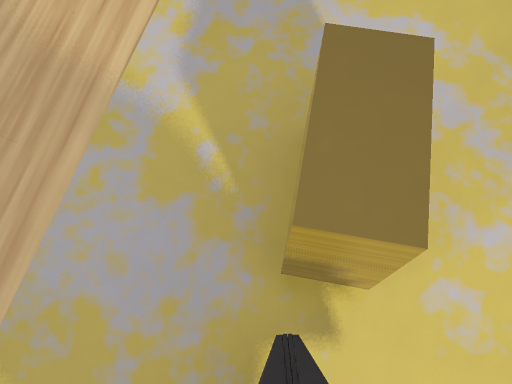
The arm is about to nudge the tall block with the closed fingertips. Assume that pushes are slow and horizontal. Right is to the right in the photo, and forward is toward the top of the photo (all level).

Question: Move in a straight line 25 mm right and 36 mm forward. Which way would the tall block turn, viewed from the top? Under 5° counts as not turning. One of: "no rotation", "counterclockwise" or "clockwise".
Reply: counterclockwise

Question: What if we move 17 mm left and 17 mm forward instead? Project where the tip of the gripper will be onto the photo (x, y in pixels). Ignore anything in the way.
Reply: (236, 289)

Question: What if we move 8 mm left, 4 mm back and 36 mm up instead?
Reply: (267, 348)

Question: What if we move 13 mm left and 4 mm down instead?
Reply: (249, 341)
